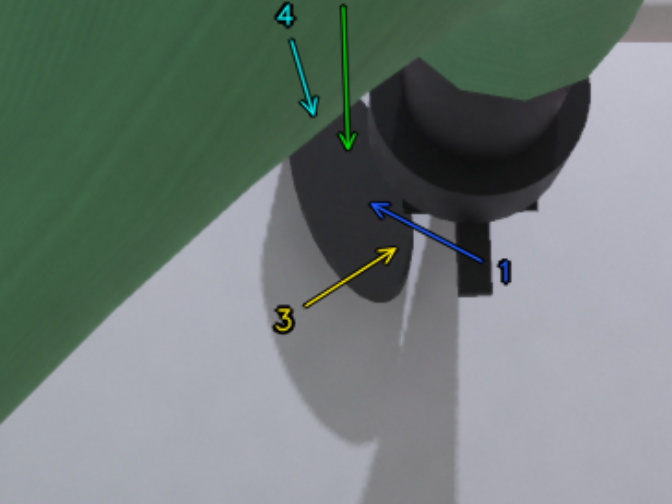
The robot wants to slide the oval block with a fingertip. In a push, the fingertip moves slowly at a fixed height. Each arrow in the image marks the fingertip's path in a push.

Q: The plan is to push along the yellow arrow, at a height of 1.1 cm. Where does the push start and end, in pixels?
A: From [305, 305] to [394, 249]

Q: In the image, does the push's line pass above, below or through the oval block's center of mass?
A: Below it

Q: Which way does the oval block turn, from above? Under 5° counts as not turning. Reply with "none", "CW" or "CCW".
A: CCW
